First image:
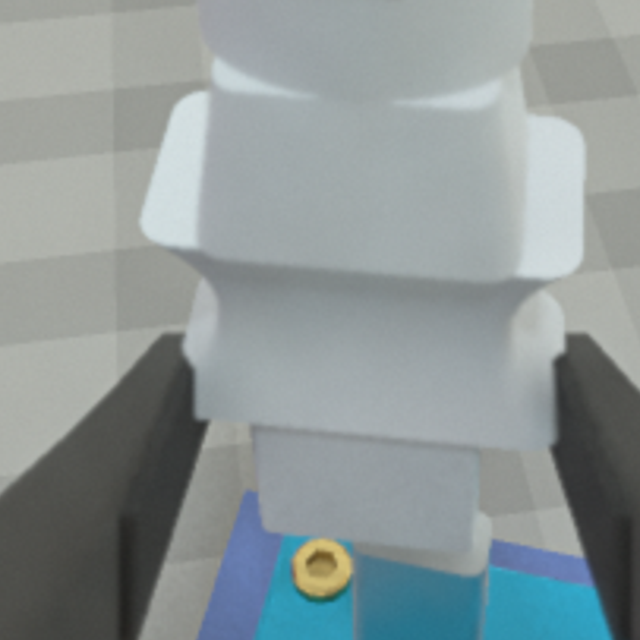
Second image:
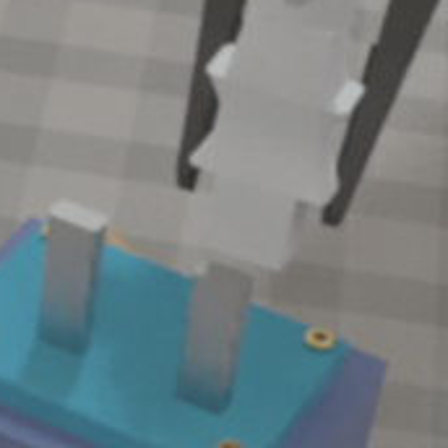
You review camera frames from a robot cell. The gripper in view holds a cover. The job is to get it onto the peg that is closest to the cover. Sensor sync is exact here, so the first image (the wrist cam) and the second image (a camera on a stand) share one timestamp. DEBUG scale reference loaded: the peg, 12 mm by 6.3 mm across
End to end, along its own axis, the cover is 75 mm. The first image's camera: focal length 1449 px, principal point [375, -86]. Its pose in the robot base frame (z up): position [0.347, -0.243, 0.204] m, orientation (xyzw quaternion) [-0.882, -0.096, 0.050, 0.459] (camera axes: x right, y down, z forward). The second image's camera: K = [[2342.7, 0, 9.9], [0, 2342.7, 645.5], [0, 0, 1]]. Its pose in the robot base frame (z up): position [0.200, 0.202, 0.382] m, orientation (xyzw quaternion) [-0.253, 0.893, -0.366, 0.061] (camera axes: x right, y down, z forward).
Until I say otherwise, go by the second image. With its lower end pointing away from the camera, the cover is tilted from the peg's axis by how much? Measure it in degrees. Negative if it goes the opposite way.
-4

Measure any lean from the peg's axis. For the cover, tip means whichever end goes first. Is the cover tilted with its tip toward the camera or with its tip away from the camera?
It's tilted 4° with its tip toward the camera.

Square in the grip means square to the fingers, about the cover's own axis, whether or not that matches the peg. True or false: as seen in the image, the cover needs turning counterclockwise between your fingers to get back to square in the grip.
True

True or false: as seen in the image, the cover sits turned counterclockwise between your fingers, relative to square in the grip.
False

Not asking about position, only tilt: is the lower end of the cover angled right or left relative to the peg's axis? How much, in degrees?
Left, 1°

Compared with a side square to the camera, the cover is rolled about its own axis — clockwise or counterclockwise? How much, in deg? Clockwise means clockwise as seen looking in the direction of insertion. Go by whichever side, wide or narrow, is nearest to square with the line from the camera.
Clockwise, 13°

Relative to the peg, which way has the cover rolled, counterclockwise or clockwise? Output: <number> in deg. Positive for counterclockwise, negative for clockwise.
6
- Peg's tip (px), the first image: [422, 532]
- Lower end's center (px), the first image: [375, 477]
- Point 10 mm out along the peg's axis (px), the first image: [424, 464]
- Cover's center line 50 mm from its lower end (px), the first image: [364, 57]
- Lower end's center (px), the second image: [249, 246]
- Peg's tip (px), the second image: [224, 274]
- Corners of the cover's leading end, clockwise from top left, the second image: [219, 219], [299, 246], [280, 273], [199, 246]
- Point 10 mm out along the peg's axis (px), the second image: [231, 235]
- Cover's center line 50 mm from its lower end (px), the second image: [297, 24]
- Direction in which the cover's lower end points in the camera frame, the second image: [-0.11, 0.73, 0.67]
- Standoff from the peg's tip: 8 mm
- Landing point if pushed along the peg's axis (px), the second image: [243, 278]
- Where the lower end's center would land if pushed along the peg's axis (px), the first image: [375, 533]

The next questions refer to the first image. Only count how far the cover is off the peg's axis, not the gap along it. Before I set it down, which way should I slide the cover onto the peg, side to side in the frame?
Right

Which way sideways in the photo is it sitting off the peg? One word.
left

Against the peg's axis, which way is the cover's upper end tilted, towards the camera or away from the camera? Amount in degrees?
Towards, 4°

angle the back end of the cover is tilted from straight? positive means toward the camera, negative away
+4°
